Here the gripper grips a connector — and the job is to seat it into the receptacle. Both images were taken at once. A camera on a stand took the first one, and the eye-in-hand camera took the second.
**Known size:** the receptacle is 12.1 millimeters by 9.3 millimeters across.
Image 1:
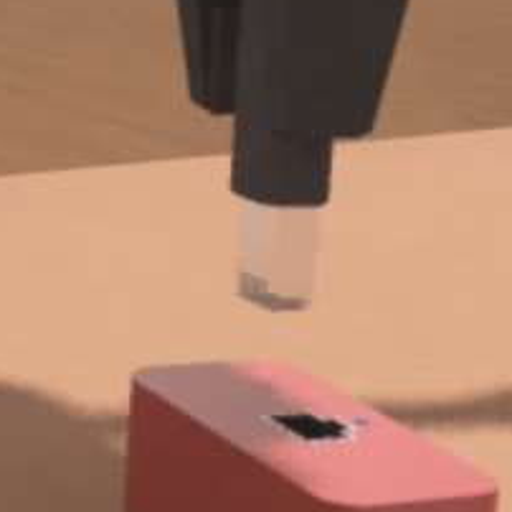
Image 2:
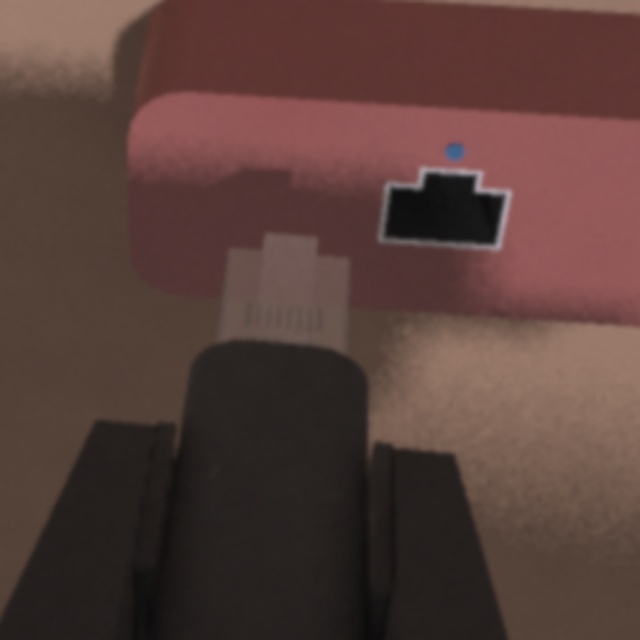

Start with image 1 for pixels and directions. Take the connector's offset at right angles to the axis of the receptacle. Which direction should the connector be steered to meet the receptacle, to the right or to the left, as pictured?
It should be steered to the right.

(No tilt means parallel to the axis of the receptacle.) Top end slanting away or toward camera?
away

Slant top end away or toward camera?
toward

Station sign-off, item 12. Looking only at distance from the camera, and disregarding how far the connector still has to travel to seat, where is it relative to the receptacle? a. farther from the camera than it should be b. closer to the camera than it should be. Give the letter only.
a

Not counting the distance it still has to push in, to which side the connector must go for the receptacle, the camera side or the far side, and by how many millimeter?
To the camera side, 15.1 mm.
